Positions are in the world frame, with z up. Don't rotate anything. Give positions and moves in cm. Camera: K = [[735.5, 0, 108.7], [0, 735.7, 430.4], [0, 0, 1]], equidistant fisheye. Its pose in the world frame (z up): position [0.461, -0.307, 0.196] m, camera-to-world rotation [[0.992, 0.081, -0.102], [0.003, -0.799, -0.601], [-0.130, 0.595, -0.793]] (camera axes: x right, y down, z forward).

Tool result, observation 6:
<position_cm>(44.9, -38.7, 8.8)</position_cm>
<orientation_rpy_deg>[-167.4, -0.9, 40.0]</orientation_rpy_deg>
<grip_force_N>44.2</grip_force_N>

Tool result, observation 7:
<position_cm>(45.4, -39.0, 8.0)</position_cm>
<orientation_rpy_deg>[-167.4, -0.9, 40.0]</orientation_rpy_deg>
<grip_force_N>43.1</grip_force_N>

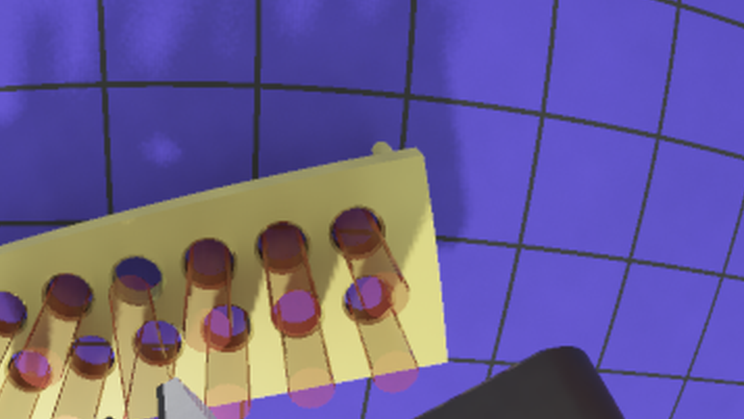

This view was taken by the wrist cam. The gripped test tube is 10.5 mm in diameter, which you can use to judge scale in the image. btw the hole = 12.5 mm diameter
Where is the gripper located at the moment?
(45.4, -39.0, 8.0)
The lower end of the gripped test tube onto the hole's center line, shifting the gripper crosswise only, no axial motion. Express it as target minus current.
(0.2, 0.1, 0.0)
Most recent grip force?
43.1 N
